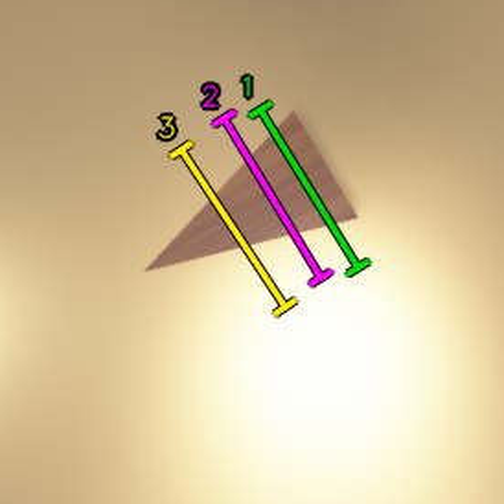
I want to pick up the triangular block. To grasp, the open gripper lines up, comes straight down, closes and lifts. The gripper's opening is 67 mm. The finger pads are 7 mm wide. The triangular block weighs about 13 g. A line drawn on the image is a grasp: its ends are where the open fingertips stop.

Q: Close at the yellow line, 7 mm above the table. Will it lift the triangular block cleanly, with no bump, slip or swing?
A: Yes
